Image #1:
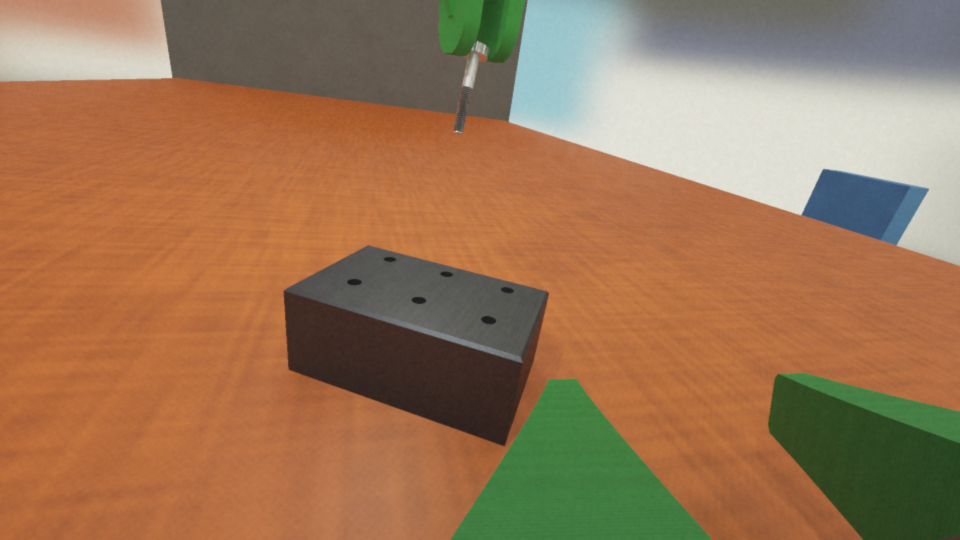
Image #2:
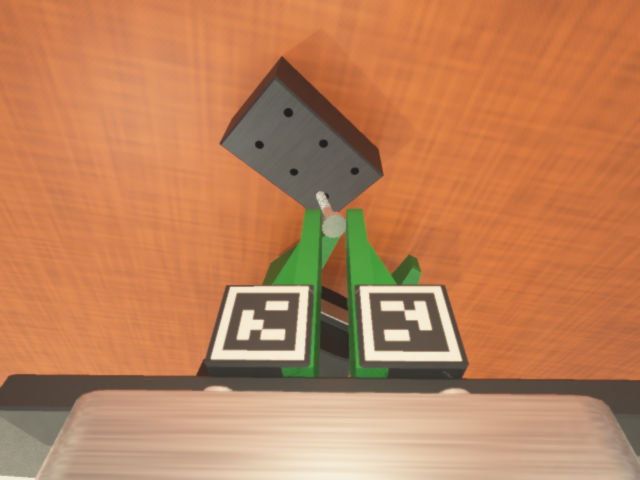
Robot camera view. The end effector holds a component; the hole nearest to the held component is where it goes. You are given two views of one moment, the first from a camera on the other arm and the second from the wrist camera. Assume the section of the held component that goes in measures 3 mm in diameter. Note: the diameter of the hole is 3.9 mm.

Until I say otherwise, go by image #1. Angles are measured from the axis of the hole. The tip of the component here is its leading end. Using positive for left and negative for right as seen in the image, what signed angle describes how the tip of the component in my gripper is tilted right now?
6°
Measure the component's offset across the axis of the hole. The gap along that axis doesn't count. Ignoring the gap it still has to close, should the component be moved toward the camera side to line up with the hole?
Yes
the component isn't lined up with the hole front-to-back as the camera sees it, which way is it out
back, away from the camera
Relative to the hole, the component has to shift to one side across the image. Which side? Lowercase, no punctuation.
right
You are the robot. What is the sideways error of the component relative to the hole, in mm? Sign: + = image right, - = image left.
-1.3 mm
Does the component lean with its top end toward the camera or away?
away
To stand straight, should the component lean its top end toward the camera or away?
toward
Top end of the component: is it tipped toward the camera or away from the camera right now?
away
